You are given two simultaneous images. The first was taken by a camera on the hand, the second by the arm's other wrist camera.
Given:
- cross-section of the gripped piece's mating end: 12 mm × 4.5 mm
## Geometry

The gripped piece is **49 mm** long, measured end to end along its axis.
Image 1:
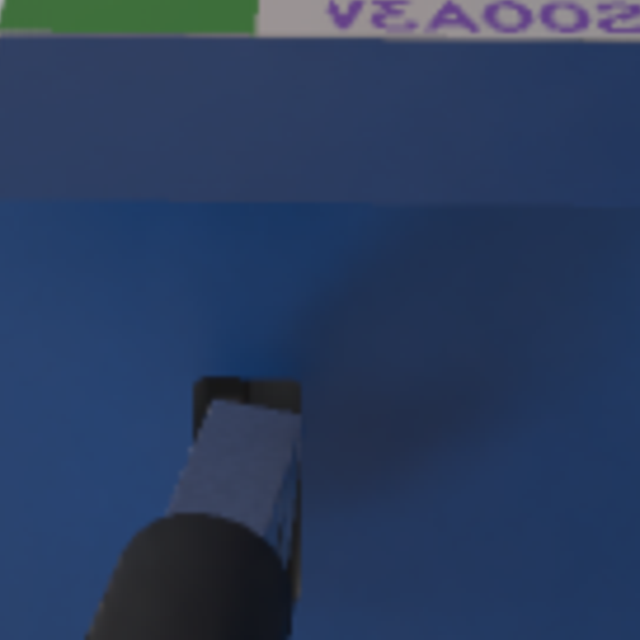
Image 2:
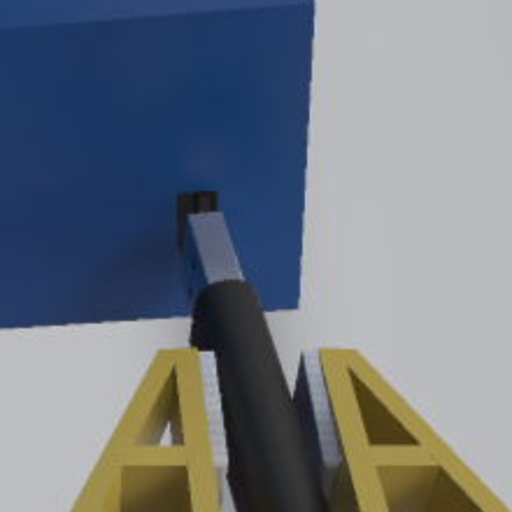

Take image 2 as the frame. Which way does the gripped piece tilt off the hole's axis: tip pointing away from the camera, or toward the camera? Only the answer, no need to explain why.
toward

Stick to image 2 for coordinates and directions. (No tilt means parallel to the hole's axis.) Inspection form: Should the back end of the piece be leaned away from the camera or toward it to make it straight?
The back end should be leaned 9° toward the camera.

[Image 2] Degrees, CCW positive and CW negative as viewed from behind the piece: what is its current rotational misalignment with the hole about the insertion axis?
-5°

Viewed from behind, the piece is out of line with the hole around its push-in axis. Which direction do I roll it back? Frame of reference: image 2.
Counterclockwise

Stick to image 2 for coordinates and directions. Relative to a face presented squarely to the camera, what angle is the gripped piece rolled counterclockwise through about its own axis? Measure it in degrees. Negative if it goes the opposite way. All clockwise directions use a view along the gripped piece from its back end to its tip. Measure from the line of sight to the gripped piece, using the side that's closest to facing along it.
-17

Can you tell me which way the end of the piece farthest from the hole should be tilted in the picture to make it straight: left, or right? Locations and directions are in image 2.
Left

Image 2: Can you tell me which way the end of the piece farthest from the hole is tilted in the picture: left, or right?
Right

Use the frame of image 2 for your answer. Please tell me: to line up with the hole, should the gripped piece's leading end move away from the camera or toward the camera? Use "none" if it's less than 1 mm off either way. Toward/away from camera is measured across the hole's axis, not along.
none

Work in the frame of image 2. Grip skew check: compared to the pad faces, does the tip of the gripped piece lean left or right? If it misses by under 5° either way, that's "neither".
left
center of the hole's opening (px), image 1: (246, 494)
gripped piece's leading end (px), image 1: (244, 524)
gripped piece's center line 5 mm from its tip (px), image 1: (226, 579)
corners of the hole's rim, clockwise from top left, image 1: (191, 377), (302, 378), (299, 608), (192, 607)
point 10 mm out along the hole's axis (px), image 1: (239, 635)
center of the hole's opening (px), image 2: (197, 229)
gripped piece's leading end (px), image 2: (199, 243)
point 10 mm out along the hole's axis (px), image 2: (204, 281)
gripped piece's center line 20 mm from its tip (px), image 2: (236, 365)
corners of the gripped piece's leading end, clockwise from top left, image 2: (186, 213), (221, 209), (211, 272), (178, 276)
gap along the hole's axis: 2.5 mm
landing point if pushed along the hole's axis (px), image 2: (197, 231)
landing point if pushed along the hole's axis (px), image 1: (246, 490)
